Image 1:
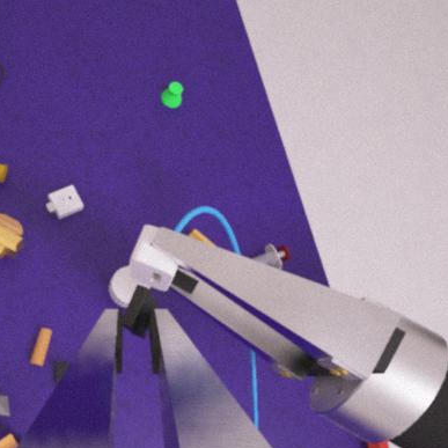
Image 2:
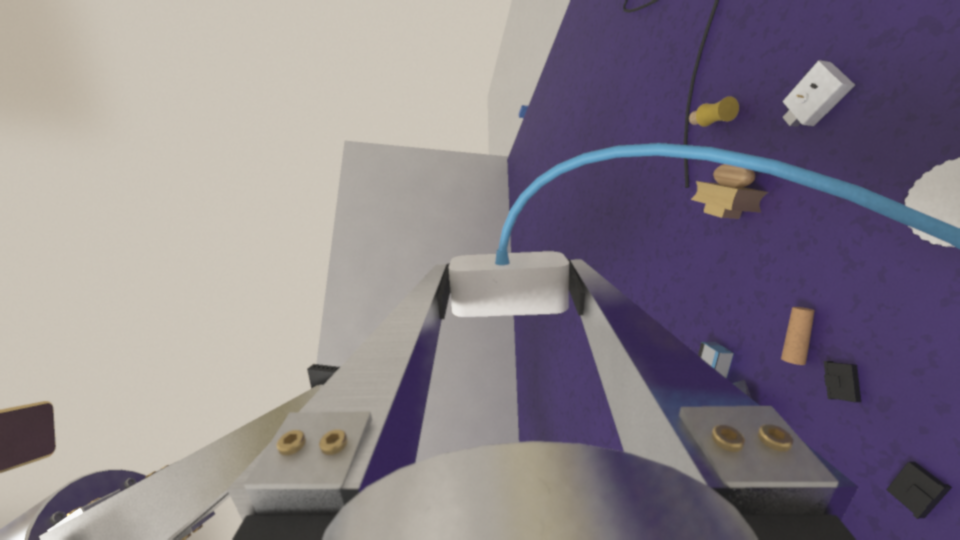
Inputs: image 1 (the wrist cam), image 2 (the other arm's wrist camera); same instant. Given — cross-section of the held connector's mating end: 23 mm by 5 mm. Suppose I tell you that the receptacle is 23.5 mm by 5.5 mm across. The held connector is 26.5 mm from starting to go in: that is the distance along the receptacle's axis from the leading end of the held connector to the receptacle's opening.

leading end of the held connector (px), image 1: [148, 294]
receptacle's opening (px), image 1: [156, 278]
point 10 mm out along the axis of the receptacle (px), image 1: [149, 293]
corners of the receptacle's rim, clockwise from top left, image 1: [152, 271], [161, 275], [158, 284], [150, 280]
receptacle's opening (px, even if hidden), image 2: [504, 308]
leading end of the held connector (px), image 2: [330, 368]
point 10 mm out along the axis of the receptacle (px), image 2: [504, 328]
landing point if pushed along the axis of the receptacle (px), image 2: [320, 317]
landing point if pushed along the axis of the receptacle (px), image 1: [173, 235]
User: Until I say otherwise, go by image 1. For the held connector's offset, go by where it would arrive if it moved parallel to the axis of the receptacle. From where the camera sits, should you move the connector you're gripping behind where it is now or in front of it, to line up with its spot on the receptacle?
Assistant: Behind
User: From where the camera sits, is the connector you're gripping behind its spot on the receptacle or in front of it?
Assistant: In front
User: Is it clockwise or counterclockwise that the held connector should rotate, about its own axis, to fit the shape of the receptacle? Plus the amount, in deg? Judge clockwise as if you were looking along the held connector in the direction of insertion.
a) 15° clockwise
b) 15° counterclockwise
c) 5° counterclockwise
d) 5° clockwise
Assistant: a
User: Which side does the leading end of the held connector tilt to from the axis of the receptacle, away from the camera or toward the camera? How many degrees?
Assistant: 0°
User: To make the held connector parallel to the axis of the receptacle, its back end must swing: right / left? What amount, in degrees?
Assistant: right, 1°
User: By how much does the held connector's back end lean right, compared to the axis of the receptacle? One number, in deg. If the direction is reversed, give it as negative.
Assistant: -1
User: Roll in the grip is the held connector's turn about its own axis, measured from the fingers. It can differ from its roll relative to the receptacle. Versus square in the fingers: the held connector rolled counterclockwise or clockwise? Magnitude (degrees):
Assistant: counterclockwise, 14°
